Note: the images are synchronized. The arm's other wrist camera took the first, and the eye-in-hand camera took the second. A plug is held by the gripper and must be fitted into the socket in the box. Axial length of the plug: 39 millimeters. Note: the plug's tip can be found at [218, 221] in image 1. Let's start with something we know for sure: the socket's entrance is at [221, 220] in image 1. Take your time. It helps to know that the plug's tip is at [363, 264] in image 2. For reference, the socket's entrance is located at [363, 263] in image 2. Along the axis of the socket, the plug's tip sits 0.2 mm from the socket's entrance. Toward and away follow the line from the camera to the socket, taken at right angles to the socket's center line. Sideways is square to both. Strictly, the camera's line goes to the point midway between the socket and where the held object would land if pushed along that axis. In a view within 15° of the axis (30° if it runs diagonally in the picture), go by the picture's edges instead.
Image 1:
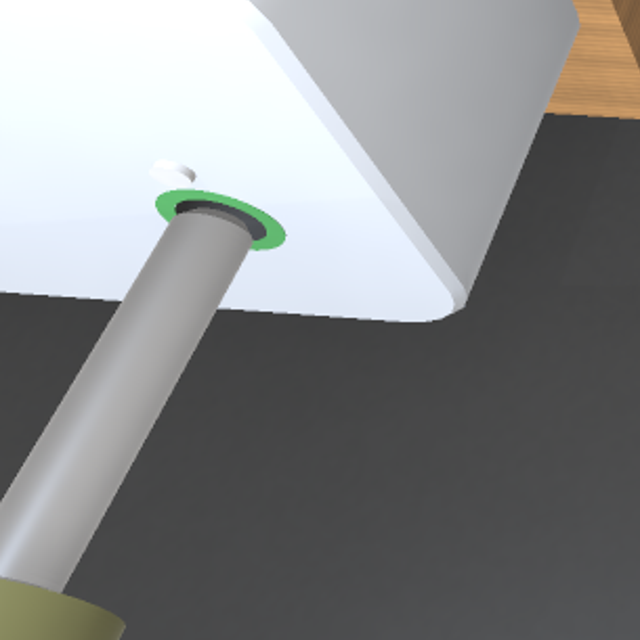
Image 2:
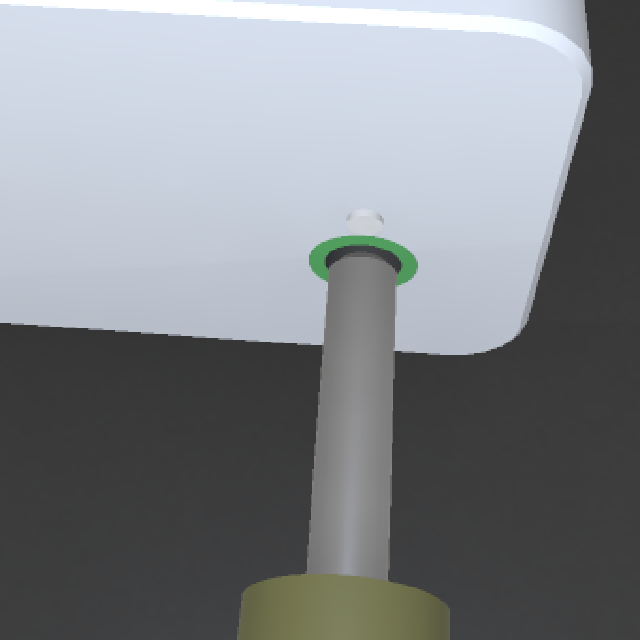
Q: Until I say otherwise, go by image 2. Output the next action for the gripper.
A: It's lined up and straight, so guide it straight in.
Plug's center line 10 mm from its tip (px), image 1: [107, 414]
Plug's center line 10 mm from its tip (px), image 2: [354, 437]
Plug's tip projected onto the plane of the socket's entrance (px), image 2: [363, 261]
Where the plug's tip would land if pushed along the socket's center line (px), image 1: [220, 218]
